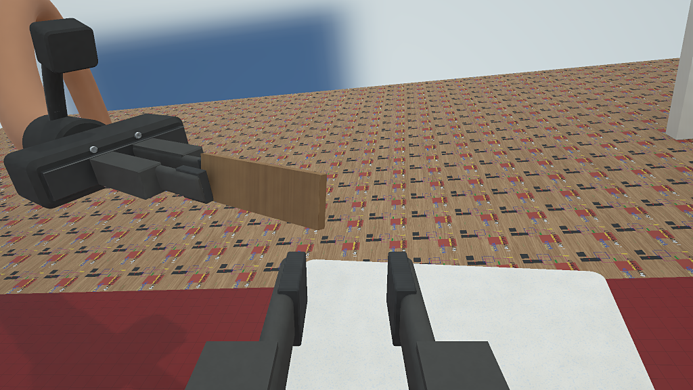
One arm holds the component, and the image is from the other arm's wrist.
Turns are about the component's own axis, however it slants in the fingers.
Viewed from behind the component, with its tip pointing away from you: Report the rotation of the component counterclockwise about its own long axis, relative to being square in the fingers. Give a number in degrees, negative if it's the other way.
16
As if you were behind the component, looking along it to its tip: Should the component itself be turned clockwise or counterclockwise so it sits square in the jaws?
Clockwise
